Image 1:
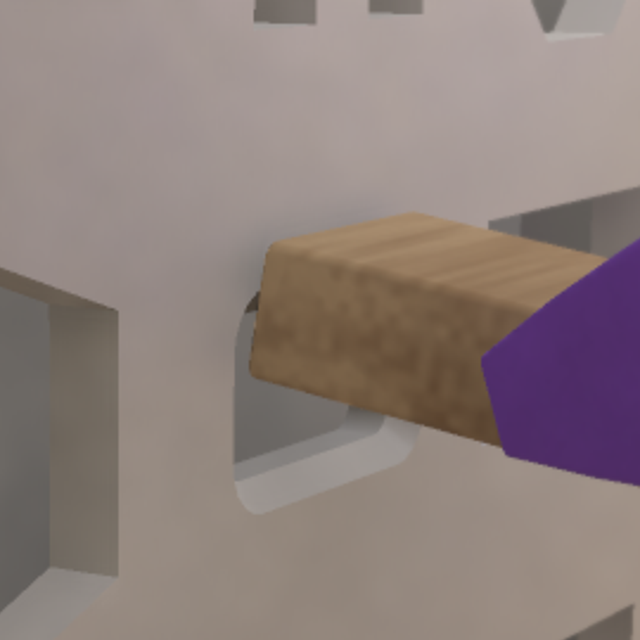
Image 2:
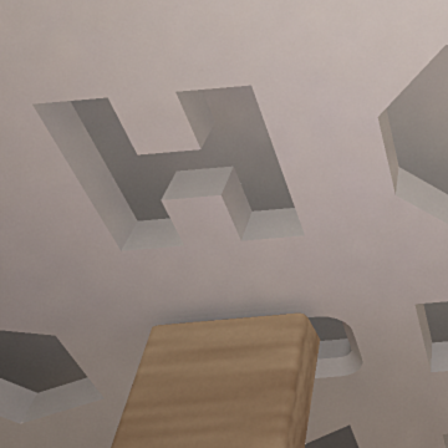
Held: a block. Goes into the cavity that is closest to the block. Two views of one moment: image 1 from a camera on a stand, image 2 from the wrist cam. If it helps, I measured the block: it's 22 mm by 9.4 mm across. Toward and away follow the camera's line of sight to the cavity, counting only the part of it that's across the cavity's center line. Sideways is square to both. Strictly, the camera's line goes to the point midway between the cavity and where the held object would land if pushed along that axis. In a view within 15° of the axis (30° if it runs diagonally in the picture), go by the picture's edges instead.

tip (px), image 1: [334, 291]
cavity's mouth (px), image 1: [335, 380]
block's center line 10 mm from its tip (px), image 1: [464, 325]
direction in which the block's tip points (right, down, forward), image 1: [-0.82, -0.27, 0.50]
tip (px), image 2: [238, 333]
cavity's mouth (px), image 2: [265, 353]
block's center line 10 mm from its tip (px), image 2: [220, 406]
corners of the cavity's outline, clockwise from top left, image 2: [173, 337], [336, 323], [352, 367], [199, 380]
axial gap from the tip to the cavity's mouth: 1 mm
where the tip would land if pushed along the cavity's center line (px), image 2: [240, 328]
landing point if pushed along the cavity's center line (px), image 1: [323, 290]
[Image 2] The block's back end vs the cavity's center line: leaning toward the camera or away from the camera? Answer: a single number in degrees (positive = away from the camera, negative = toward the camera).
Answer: 8
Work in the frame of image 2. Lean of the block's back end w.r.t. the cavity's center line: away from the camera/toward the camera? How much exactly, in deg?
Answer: away, 8 degrees
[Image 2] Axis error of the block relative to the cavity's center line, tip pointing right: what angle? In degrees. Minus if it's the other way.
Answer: -4
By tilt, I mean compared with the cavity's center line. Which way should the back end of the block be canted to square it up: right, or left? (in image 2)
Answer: It should be canted left.
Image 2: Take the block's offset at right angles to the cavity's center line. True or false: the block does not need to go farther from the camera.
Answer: False
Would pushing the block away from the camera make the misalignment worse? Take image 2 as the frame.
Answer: No
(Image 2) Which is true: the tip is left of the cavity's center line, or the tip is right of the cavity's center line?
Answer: left
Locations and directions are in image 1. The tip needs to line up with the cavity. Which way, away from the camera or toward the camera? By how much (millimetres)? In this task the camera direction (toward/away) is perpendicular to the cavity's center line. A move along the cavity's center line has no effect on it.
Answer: away, 3 mm
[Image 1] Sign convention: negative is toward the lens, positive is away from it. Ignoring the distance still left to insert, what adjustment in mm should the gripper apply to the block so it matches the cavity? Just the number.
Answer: 3
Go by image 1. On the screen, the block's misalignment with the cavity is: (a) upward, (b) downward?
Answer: (a) upward
